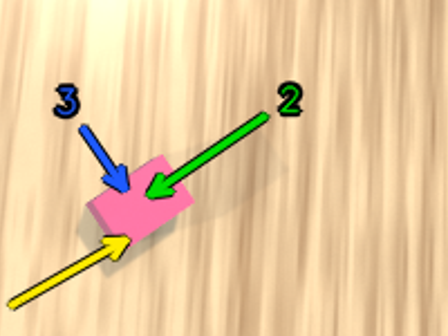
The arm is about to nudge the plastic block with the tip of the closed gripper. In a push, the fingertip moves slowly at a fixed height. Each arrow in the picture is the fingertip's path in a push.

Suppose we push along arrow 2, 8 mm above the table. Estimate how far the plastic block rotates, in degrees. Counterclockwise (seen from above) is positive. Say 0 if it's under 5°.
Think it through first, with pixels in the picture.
The push goes from [264, 116] to [150, 194].
In the picture, it goes mostly left.
The center of mass is at [138, 202].
The push's line passes through the center of mass.
Pushing left, through the center of mass, slides it with almost no turn.
Answer: 0
